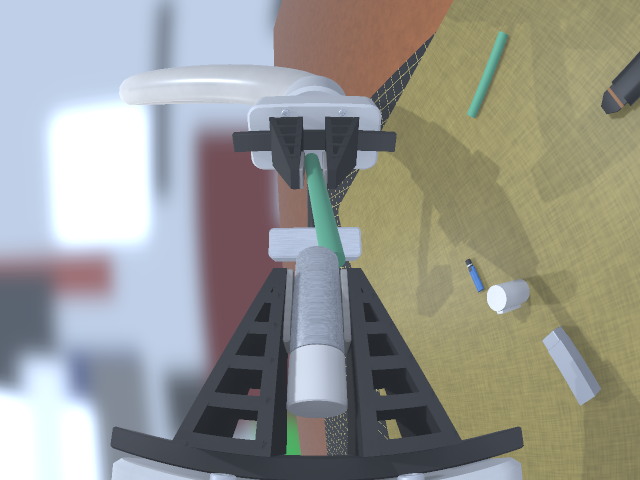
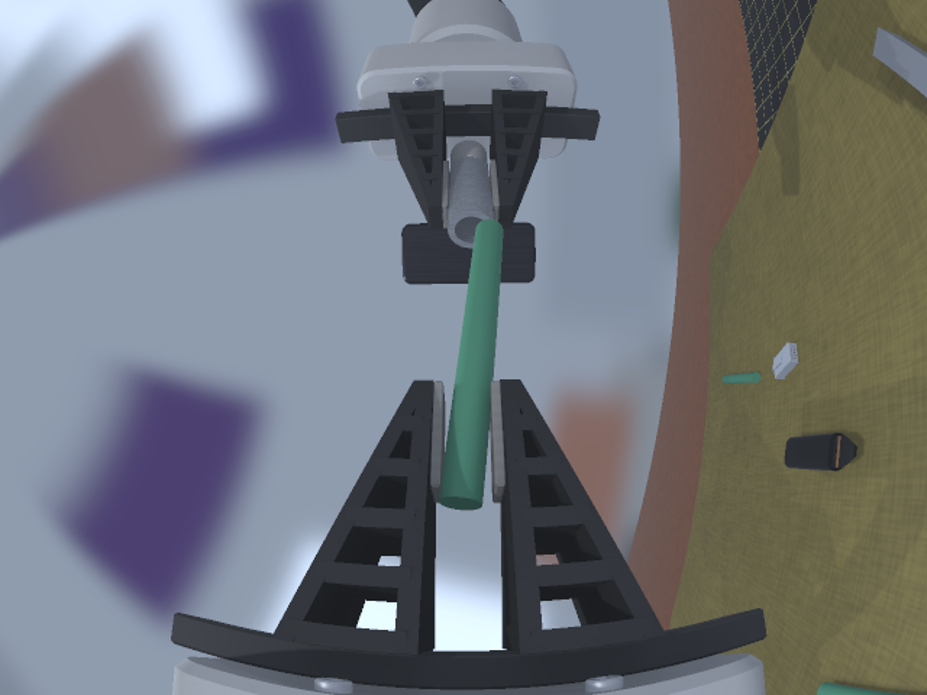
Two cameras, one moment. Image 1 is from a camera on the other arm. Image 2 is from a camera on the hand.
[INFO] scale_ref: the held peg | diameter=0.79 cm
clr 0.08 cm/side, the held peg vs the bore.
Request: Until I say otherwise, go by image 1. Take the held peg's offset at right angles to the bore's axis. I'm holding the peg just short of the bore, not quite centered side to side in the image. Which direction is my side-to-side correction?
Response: Leftward.
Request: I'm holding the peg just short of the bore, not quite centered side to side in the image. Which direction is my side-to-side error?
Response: Rightward.
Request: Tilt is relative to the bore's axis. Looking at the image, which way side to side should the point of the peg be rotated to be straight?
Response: Left
